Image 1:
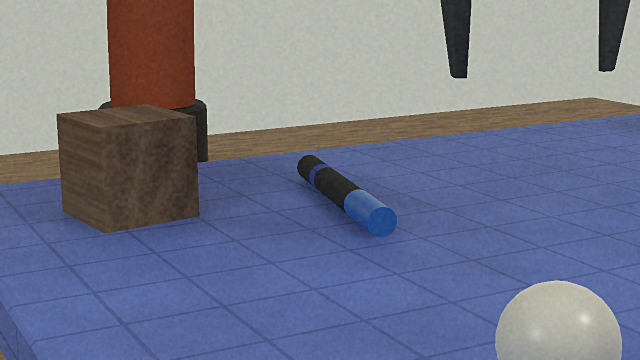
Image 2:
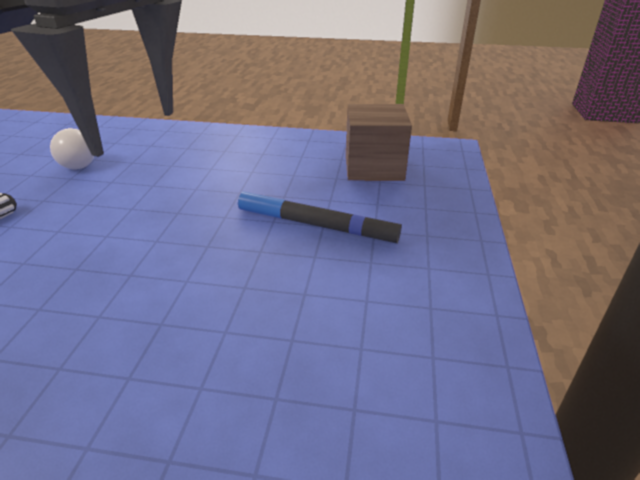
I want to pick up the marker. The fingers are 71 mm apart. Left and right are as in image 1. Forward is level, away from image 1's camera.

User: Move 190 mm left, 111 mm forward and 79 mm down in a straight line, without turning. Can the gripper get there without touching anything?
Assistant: No.
